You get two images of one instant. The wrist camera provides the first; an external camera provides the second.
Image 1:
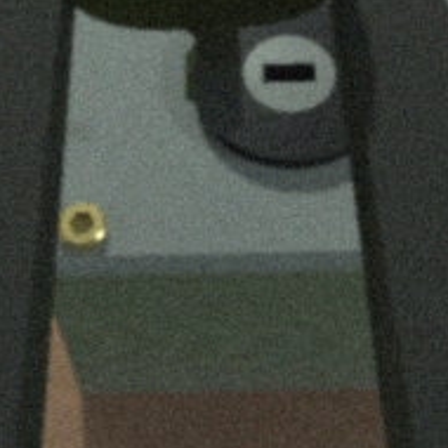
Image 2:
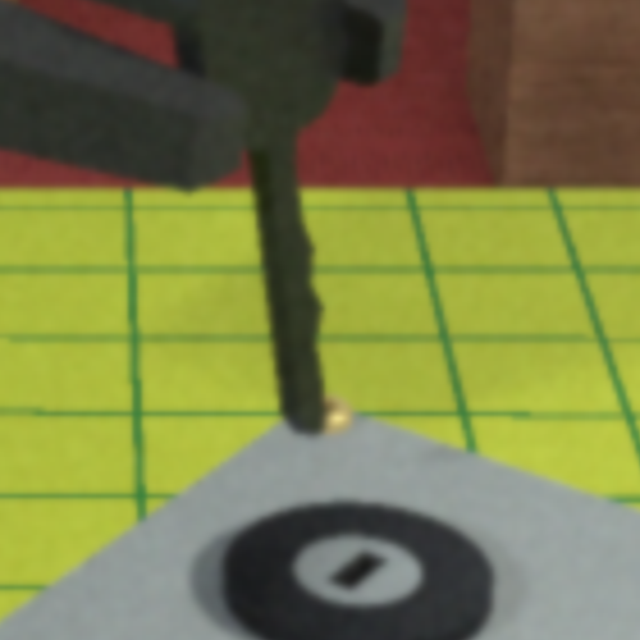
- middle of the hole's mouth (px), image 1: (289, 72)
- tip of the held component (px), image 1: (216, 126)
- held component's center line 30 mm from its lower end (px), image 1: (206, 27)
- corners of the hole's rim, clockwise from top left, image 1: (262, 64), (314, 62), (317, 81), (263, 83)
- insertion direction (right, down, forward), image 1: [0.05, 0.64, 0.77]
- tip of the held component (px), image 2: (311, 431)
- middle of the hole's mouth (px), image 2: (357, 570)
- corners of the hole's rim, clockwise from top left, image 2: (324, 581), (363, 550), (390, 560), (351, 591)
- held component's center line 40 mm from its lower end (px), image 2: (267, 74)
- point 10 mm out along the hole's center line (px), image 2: (361, 486)
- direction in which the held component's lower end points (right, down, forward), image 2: [0.15, 0.95, 0.28]
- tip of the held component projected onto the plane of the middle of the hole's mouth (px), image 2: (308, 490)
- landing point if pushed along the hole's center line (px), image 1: (217, 154)
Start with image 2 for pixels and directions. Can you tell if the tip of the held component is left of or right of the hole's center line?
left
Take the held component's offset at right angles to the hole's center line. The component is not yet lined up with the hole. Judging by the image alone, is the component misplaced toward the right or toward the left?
Toward the left
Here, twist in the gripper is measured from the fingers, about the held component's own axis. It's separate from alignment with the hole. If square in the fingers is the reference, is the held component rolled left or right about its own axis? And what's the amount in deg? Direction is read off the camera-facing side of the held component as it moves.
0°
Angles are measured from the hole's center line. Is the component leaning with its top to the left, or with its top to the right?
Top to the left
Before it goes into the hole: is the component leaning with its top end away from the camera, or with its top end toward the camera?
away
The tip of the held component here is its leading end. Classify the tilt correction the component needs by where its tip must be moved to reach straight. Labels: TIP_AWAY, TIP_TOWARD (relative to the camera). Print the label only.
TIP_AWAY
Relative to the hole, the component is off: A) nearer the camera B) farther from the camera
B
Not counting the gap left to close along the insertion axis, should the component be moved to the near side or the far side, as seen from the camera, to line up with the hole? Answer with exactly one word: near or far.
near
